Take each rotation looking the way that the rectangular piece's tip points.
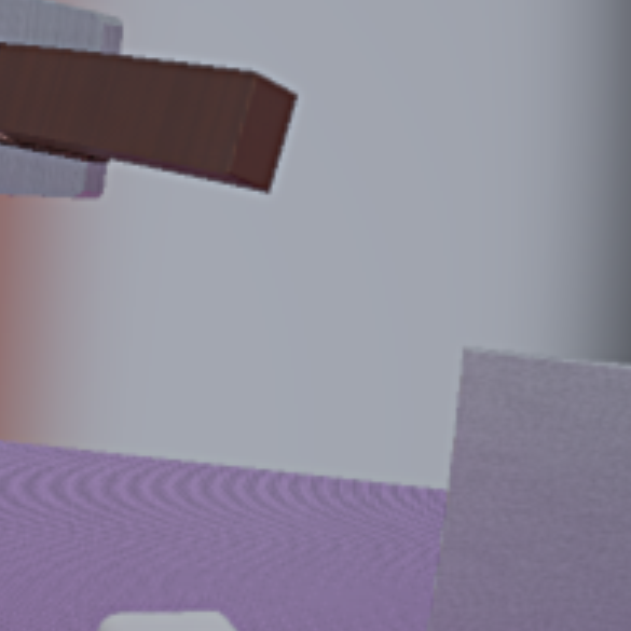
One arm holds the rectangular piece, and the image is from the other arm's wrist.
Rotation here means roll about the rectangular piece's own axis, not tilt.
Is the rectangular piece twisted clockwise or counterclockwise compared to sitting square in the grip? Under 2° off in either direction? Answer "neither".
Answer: counterclockwise
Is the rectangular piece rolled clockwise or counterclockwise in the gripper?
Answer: counterclockwise
